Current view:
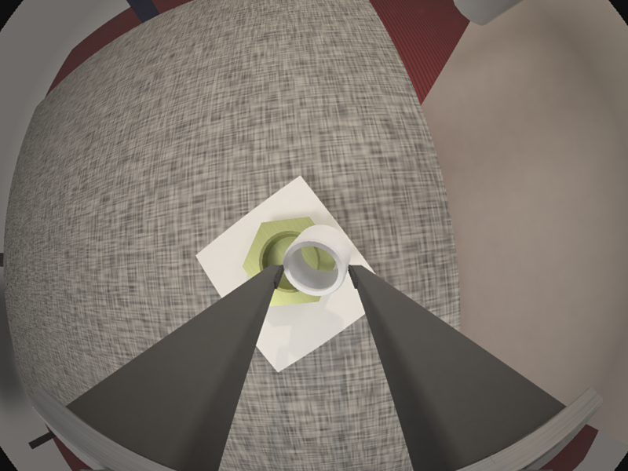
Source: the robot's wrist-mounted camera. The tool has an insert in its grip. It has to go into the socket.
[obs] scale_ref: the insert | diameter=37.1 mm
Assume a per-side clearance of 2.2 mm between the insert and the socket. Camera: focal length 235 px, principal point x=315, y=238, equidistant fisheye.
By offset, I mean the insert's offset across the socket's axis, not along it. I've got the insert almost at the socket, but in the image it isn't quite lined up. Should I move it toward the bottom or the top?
bottom
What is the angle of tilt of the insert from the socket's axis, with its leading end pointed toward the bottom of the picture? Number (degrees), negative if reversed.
-28
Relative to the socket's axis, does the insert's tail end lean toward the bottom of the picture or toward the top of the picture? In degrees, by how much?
28° down
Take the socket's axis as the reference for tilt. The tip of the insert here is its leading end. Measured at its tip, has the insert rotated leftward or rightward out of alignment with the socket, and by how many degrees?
Rightward, 14°
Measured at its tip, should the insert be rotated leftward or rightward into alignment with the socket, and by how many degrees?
Leftward, 14°
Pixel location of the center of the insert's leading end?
x=322, y=251
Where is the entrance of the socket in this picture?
x=289, y=261
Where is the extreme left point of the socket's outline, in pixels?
x=261, y=261
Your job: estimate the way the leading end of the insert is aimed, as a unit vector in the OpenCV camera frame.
[0.26, -0.37, 0.89]
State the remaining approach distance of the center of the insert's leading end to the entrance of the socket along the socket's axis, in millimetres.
Unclear from nearly end-on: roughly 15 to 34 mm. A look from the side would help.
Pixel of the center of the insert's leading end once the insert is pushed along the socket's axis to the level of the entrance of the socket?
x=322, y=253
